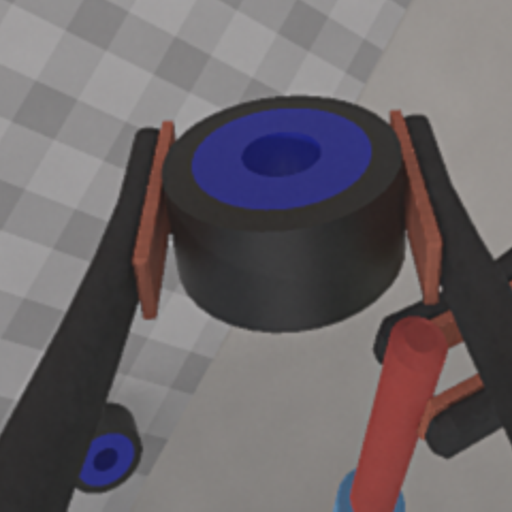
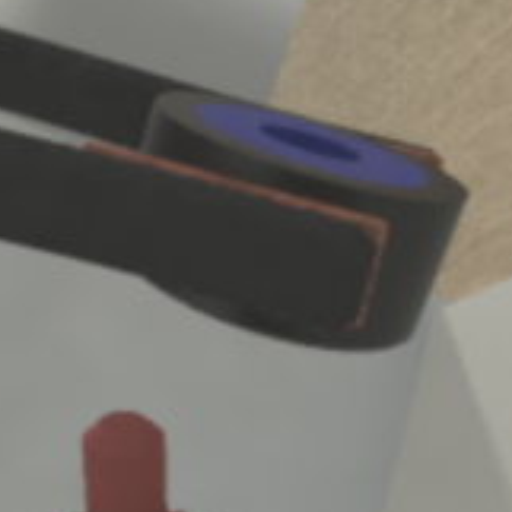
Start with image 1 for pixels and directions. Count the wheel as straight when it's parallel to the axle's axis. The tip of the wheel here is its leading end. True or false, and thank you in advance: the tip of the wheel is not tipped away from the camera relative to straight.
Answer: True
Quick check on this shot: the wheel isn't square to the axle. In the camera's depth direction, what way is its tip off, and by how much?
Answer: Toward the camera, 13°
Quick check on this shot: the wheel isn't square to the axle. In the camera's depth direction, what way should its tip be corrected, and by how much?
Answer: Away from the camera, 13°
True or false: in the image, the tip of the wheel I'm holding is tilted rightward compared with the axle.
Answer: True
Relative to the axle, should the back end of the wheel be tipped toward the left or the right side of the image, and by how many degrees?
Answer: Toward the right side, 12 degrees
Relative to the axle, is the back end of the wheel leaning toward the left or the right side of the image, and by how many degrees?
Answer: Toward the left side, 12 degrees
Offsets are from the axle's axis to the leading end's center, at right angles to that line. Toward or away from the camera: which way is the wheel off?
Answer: Away from the camera
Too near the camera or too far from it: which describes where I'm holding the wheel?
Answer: Too far from it.
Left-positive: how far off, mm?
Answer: 22.4 mm
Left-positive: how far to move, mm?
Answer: -22.4 mm
